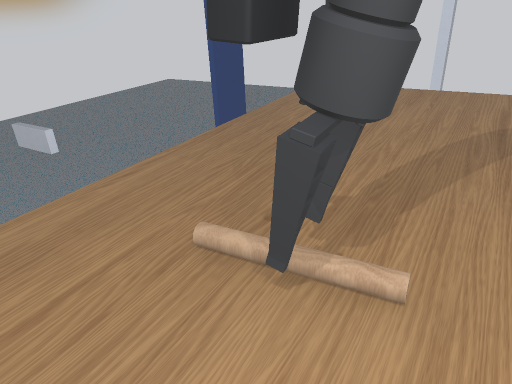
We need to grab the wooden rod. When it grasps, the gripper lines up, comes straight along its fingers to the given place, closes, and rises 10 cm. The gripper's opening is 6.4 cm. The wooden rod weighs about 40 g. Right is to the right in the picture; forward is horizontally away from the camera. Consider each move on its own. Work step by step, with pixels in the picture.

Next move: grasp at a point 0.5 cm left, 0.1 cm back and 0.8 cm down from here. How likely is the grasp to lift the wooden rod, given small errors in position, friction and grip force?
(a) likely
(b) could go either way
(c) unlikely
Open fingertips: (272, 272) and (305, 229)
Their height above the table: 2.1 cm
Way in: clear.
The fingers overlap it by 0.3 cm from their tips.
They meet a corner or a slope.
That's too steep for friction to hold.
Answer: c

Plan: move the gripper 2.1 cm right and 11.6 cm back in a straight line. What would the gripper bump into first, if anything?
Path of the gripper's tip: (296, 239) to (359, 367)
Height above the table: 2.9 cm to 2.9 cm
Nothing is in the way.
Answer: Nothing
